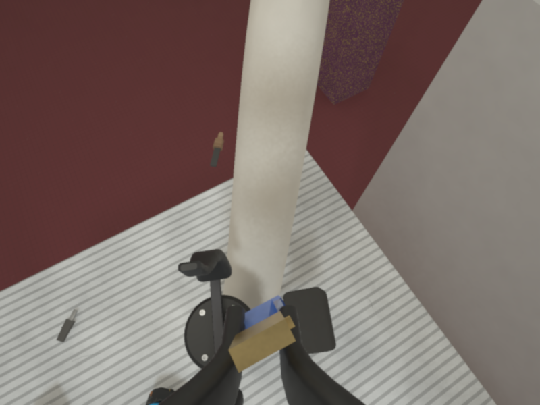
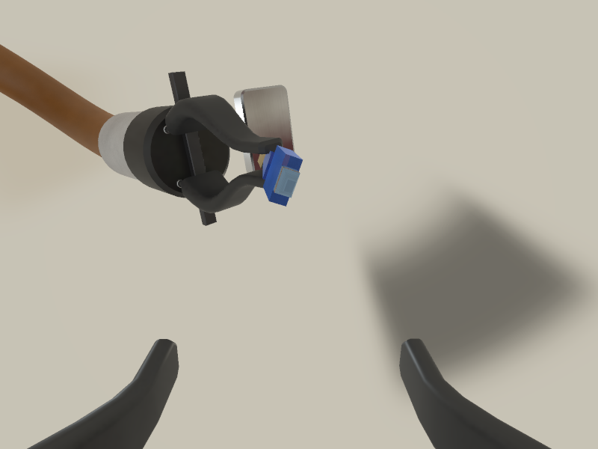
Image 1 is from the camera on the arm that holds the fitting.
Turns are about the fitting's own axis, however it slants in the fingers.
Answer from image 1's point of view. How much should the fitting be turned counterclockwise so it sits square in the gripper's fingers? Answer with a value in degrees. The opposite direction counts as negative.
-27.3
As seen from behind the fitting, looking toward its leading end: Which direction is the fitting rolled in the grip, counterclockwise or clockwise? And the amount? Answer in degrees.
counterclockwise, 27.3°
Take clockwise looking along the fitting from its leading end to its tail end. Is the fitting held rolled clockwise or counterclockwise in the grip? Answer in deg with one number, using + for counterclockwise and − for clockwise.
-27.3
